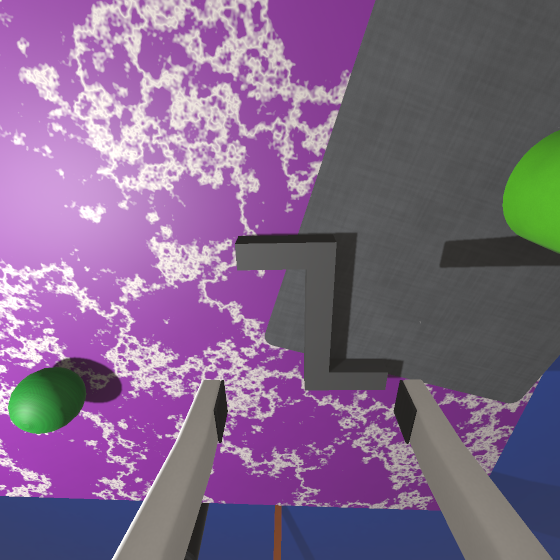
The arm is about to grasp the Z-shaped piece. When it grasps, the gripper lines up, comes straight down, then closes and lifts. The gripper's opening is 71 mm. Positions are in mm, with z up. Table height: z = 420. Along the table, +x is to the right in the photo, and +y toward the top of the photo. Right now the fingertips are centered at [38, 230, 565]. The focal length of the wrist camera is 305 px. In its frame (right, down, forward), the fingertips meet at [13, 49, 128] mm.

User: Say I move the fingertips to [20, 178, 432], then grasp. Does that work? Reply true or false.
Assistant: false

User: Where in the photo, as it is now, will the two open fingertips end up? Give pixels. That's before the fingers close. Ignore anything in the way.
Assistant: [236, 322] and [316, 322]

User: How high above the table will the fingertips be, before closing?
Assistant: 12 mm
